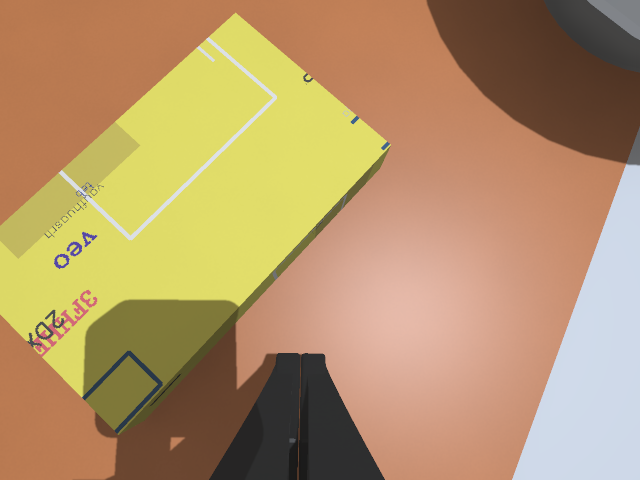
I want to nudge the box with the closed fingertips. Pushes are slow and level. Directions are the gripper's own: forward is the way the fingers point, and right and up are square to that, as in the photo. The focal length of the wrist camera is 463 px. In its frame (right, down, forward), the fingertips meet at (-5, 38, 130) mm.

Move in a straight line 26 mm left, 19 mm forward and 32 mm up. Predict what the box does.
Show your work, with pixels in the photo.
The push goes from (300, 375) to (215, 244).
In the photo, it goes mostly up.
The center of mass is at (190, 212). Projected to the push's height, it's at (186, 208).
The push's line passes through the center of mass.
Pushing up, through the center of mass, slides it with almost no turn.
Answer: It slides along with almost no turn.
